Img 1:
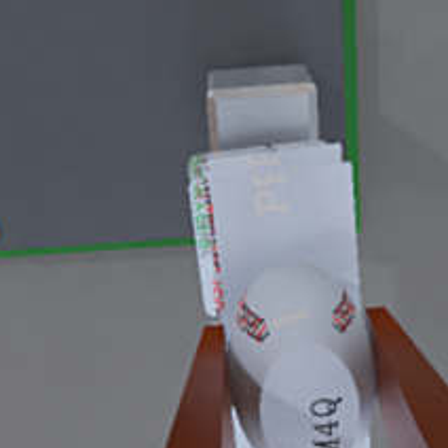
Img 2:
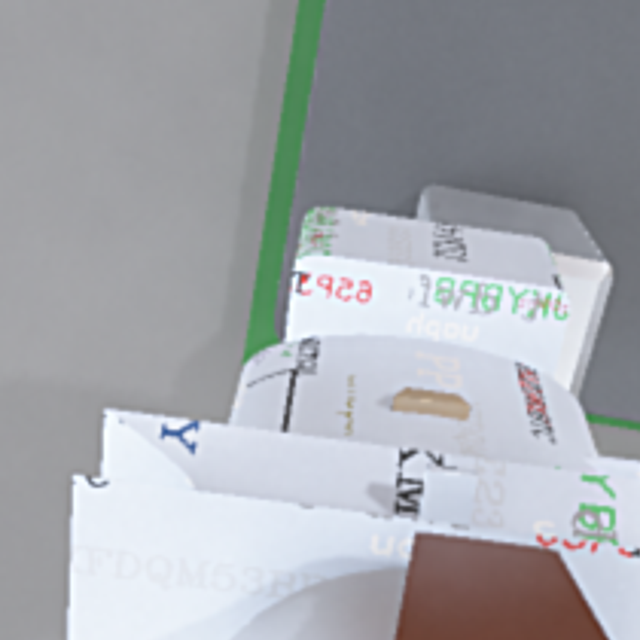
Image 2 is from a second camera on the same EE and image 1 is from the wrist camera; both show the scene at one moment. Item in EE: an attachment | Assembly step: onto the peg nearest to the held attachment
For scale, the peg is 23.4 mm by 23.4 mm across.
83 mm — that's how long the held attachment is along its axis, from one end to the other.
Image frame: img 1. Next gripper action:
Turn the attachment 3° clockwise, as seen from its back end. Shift the attachment 2 mm right and 13 mm towards the camera. Then push it straight on.
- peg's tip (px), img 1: (264, 143)
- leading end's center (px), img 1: (264, 213)
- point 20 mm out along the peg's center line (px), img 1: (268, 166)
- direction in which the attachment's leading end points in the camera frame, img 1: [-0.04, -0.39, 0.92]
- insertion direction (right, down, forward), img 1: [-0.01, -0.36, 0.93]
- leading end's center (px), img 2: (410, 335)
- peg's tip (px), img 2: (507, 339)
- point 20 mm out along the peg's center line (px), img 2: (529, 405)
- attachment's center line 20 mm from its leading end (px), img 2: (414, 409)
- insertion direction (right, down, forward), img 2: [-0.03, -0.44, 0.90]
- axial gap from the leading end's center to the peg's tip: 7 mm
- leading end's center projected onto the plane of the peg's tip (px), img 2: (407, 314)
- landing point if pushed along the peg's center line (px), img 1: (263, 203)
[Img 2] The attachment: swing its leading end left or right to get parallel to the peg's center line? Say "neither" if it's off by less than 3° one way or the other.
neither
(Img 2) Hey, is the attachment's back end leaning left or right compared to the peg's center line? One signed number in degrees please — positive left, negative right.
2
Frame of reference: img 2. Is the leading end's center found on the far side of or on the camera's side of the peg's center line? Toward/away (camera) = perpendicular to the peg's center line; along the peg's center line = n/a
camera's side
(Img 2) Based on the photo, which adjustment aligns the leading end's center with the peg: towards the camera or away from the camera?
away
